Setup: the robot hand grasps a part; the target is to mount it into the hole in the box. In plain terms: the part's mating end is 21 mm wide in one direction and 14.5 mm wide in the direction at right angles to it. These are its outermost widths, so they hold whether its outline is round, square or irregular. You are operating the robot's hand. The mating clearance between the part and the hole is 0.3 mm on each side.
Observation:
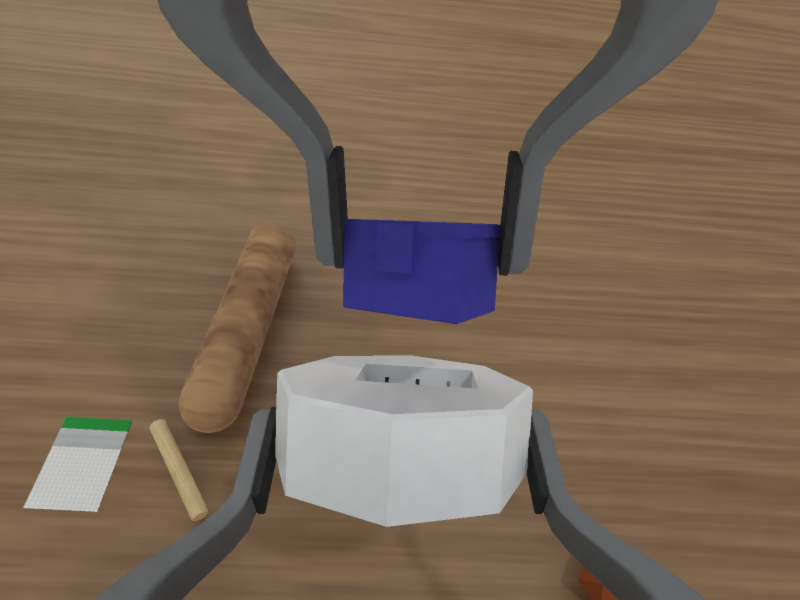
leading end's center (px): [419, 309]
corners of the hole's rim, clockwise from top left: [366, 363], [472, 370], [478, 388], [354, 380]
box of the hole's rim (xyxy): [354, 363, 478, 388]
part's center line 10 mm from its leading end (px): [421, 249]
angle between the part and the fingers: 25.6 degrees
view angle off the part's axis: 80.2 degrees
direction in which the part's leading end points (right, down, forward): [-0.04, 0.99, 0.15]
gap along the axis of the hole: 13 mm
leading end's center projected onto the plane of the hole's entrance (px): [415, 388]
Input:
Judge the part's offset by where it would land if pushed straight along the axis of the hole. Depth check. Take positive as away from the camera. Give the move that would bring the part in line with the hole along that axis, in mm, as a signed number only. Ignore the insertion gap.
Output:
+10
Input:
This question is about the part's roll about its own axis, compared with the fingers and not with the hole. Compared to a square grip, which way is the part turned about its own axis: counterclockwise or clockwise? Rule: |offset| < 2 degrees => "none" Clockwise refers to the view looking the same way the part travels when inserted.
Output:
clockwise
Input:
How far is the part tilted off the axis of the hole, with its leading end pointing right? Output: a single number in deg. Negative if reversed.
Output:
0.7
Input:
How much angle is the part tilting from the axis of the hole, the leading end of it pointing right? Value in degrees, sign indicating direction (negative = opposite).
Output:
0.7
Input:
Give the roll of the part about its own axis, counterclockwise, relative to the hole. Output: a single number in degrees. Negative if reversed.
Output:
-27.2
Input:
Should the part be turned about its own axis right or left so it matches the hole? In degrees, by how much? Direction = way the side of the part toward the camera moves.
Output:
right, 27.2 degrees
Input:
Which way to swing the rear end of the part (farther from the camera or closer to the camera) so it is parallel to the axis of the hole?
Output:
farther
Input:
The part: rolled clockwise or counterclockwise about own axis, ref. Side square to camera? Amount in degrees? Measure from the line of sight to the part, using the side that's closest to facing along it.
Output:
clockwise, 29.0 degrees
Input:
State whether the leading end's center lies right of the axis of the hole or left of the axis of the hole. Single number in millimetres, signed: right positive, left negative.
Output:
0
